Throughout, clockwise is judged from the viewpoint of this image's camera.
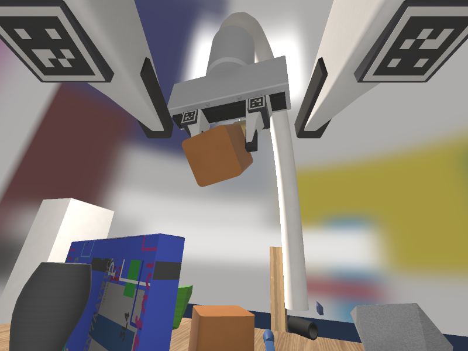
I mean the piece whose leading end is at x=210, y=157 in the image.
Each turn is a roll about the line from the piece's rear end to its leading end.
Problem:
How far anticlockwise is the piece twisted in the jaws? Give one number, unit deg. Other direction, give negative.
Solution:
12
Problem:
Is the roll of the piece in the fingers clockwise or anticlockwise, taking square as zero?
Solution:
Anticlockwise
